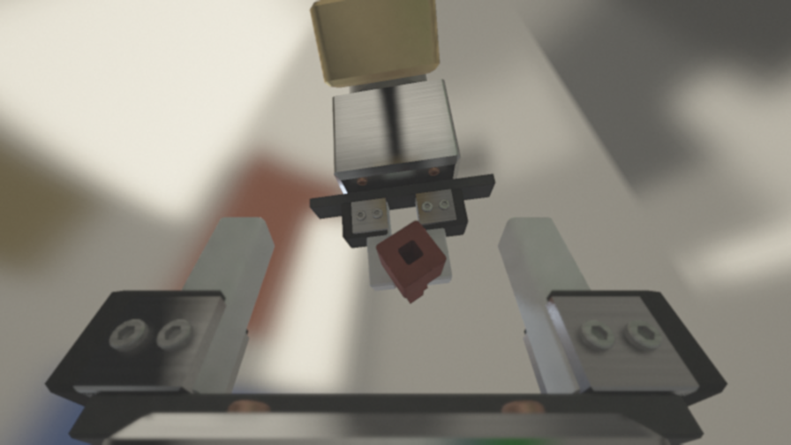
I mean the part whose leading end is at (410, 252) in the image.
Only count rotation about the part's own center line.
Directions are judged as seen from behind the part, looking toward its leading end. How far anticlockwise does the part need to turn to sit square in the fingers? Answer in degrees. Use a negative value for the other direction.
28

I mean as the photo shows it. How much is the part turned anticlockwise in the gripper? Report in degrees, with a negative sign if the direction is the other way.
28

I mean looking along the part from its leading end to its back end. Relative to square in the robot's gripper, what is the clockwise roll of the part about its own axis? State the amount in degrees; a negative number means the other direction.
-28

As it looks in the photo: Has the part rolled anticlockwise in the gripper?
Yes
